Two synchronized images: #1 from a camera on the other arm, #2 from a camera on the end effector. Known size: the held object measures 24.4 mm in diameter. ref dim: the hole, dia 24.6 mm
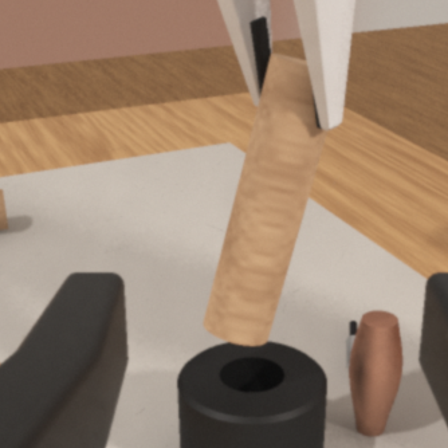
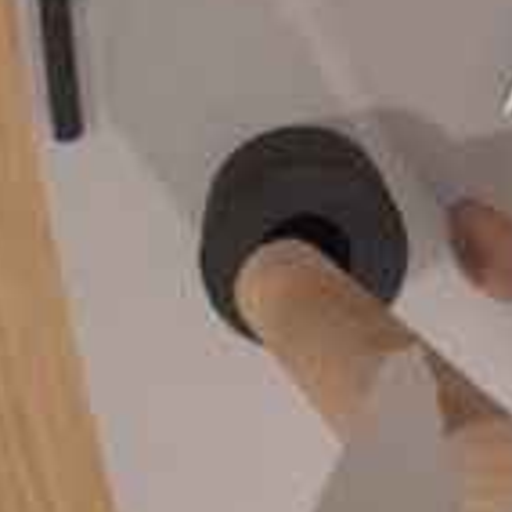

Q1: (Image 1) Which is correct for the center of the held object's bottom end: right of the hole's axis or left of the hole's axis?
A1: left
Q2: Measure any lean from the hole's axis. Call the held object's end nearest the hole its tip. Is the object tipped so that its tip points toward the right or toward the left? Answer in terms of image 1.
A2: Its tip points toward the left.
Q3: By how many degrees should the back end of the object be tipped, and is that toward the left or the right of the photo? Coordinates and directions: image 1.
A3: 14°, toward the left.
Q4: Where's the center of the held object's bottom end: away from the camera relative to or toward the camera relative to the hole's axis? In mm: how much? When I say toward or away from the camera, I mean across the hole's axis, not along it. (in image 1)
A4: toward, 2 mm
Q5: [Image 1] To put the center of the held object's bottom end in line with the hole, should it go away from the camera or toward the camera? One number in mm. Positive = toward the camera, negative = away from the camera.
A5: -2
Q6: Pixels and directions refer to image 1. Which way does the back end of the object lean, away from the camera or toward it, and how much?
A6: Away from the camera, 8 degrees.
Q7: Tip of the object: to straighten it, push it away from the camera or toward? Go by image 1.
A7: Away
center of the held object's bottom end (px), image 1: (235, 330)
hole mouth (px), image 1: (252, 374)
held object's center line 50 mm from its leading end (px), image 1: (271, 199)
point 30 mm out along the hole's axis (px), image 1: (252, 304)
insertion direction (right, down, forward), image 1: [0.00, 0.86, 0.50]
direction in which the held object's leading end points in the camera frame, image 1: [-0.24, 0.90, 0.36]
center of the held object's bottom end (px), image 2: (284, 288)
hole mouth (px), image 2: (305, 257)
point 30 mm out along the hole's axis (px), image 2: (313, 303)
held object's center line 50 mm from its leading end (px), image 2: (363, 370)
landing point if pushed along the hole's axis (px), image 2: (281, 258)
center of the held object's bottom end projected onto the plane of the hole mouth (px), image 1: (235, 377)
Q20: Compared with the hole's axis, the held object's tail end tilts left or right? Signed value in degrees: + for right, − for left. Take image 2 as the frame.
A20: +16
